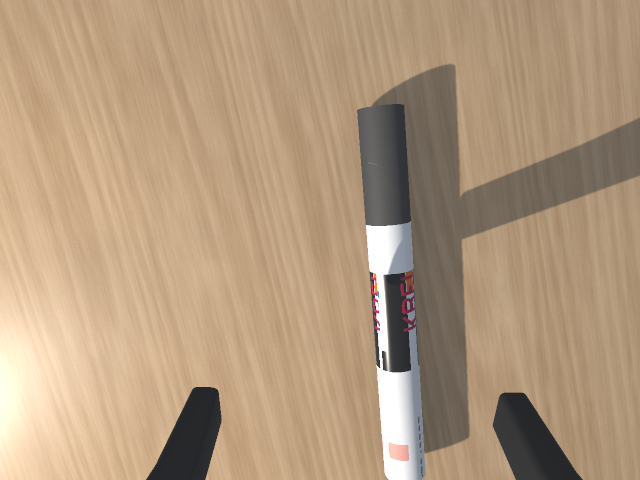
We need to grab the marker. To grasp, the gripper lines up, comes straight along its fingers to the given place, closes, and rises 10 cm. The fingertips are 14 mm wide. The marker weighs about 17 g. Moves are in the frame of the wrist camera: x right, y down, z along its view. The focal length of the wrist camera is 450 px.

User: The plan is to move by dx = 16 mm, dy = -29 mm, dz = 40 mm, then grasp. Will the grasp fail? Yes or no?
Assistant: No

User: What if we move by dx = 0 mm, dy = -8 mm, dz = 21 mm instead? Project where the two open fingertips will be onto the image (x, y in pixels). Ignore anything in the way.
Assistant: [234, 358] and [469, 361]

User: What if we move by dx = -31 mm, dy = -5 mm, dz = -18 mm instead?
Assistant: [72, 411] and [394, 417]
